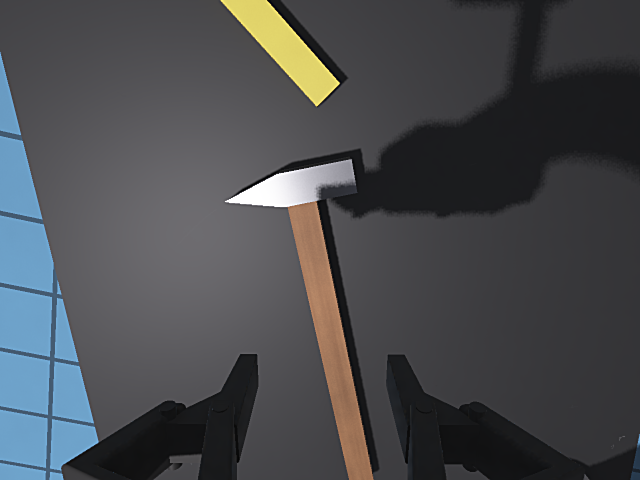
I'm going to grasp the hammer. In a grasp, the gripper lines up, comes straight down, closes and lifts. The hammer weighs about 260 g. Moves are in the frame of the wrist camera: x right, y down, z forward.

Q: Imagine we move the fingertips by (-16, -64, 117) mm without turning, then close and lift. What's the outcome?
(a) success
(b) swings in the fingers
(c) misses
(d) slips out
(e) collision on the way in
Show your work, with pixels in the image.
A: Open fingertips: (261, 215) and (332, 215)
Their height above the table: 8 mm
Way in: clear.
The fingers overlap it by 8 mm from their tips.
Width at the pads: 21 mm
Once gripped, the pads press on it head-on.
Weight: about 260 g
Center of mass: (308, 215), 2 mm horizontally from the middle of where it's gripped
The pads can hold that.
Answer: a

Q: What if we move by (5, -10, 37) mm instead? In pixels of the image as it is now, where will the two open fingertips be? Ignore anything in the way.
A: (281, 322) and (383, 322)

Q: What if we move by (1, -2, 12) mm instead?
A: (264, 354) and (382, 354)
